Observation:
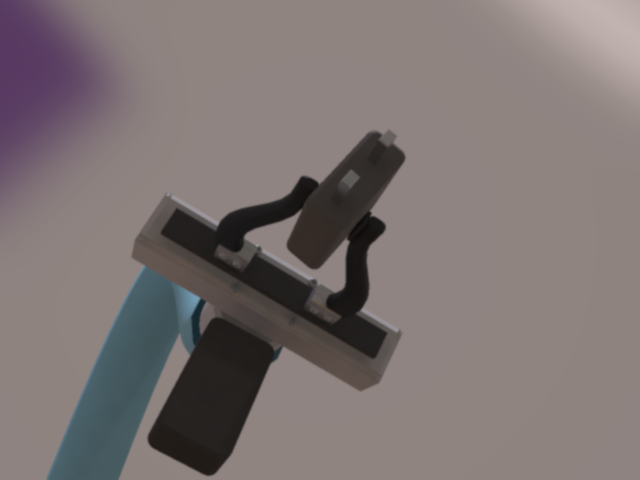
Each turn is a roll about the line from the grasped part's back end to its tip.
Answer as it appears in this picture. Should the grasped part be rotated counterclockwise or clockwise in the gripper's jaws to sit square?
counterclockwise
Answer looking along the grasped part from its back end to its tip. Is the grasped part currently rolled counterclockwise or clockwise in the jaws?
counterclockwise
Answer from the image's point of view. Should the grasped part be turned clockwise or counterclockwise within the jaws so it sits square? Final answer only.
counterclockwise
